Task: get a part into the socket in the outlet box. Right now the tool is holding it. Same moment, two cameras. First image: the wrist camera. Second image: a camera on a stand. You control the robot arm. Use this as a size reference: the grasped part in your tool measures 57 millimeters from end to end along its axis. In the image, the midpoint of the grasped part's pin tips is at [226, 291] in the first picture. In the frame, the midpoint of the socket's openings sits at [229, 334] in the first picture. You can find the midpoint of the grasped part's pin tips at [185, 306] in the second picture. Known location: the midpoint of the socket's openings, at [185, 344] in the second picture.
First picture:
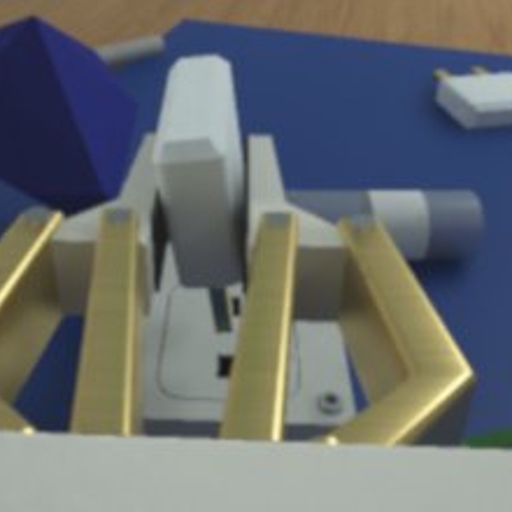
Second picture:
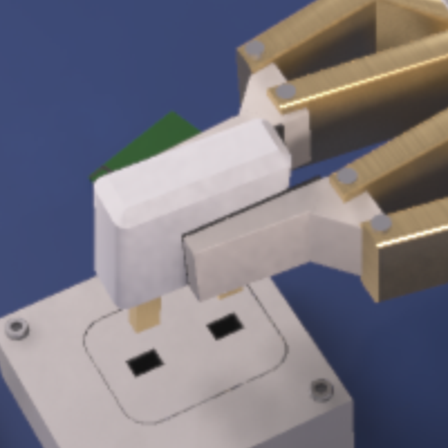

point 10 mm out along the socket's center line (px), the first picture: [229, 305]
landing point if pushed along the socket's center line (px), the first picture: [225, 338]
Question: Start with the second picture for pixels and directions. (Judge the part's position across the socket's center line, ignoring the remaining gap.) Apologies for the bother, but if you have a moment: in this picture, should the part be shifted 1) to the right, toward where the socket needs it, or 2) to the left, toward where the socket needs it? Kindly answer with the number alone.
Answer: 2
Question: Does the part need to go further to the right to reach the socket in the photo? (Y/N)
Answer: N
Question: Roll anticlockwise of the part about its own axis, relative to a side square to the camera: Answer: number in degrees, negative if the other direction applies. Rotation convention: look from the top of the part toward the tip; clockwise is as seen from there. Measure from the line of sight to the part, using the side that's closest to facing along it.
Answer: 30
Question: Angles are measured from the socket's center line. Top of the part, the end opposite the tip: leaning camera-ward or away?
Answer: Camera-ward
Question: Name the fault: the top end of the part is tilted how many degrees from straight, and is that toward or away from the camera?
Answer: 5 degrees toward the camera
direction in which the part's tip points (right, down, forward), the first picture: [0.13, 0.84, 0.52]
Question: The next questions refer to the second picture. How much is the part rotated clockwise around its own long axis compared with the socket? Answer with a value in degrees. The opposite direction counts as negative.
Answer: 0
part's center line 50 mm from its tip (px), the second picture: [193, 182]
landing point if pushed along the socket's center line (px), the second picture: [191, 345]
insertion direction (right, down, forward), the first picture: [0.01, 0.88, 0.47]
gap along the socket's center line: 15.6 mm
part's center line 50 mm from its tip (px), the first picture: [197, 121]
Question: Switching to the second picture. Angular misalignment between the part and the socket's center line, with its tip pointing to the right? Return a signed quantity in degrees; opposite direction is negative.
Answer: -6
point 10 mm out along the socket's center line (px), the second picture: [181, 320]
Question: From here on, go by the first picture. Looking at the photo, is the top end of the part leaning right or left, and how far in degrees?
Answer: Left, 7°
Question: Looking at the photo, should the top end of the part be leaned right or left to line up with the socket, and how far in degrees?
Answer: Right, 7°
